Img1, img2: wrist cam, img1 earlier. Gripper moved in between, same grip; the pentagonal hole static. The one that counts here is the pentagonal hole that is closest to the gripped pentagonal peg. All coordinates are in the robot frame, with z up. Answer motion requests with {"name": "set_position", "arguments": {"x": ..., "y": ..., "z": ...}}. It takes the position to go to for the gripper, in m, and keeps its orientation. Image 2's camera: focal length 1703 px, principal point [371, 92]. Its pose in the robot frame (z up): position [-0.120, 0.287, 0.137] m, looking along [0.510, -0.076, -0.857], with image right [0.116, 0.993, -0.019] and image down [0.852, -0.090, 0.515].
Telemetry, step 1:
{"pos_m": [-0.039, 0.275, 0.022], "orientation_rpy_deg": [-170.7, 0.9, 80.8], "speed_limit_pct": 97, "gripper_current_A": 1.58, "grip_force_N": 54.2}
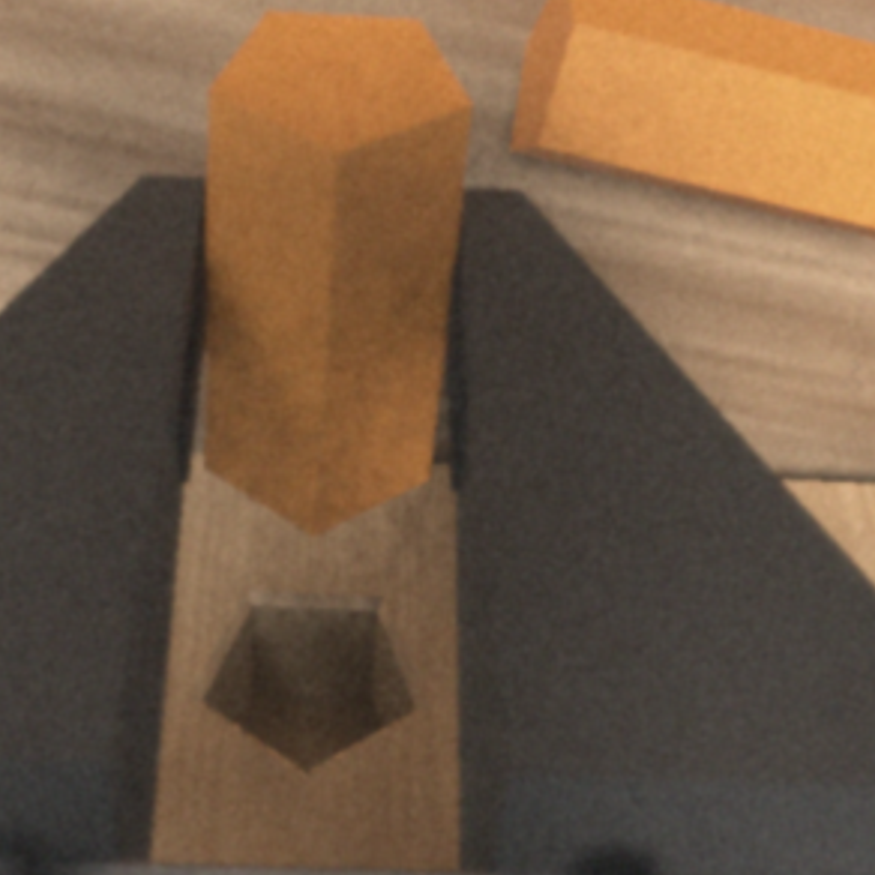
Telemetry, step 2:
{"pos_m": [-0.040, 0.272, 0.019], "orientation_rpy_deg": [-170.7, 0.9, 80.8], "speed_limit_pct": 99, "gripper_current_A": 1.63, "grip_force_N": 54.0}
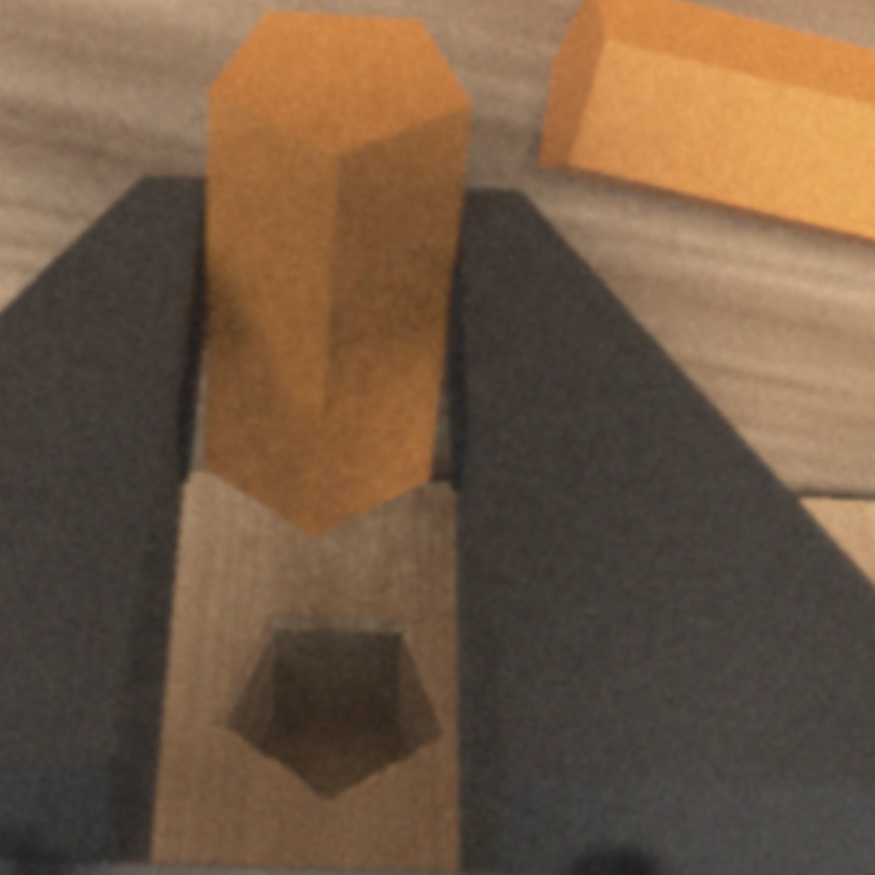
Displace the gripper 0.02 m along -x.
{"name": "set_position", "arguments": {"x": -0.060, "y": 0.272, "z": 0.019}}
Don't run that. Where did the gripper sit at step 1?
[-0.039, 0.275, 0.022]
